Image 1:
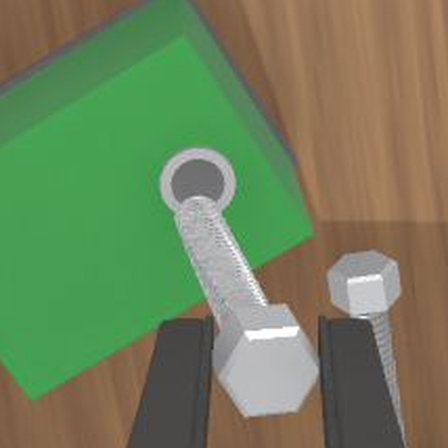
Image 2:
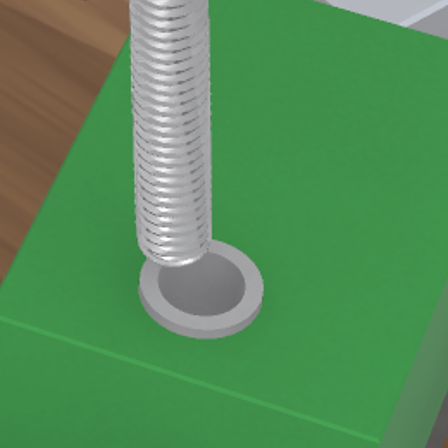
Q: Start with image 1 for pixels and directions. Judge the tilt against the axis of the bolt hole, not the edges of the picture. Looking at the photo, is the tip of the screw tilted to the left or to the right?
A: To the left.

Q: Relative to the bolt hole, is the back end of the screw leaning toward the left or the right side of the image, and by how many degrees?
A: Toward the right side, 8 degrees

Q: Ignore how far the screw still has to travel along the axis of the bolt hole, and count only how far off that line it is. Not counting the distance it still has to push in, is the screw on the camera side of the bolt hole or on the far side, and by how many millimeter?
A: On the far side, 5.0 mm.

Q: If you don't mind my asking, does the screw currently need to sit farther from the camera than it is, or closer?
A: closer

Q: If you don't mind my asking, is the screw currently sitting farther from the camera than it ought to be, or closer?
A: farther

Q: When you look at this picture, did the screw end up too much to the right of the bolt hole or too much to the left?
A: left

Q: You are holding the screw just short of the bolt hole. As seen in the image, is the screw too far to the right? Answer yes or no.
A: No

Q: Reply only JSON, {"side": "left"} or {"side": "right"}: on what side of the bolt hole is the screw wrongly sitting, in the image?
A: {"side": "left"}
